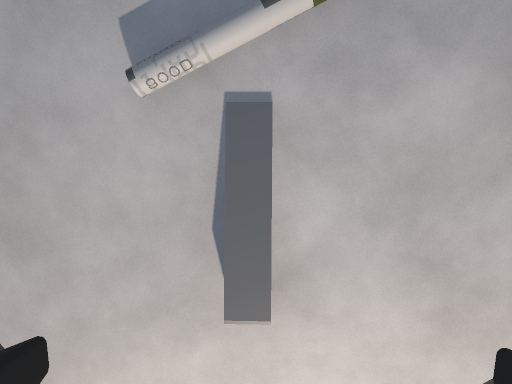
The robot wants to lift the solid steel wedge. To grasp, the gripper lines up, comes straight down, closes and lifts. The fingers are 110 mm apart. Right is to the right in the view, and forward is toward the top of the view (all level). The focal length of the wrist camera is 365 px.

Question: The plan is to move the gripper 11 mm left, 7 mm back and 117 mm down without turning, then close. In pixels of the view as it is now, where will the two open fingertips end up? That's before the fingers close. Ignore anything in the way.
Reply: (153, 238) and (347, 241)

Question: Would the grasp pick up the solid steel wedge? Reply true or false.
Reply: true

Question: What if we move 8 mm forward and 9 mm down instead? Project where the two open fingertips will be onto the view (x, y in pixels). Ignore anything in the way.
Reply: (65, 306) and (476, 316)
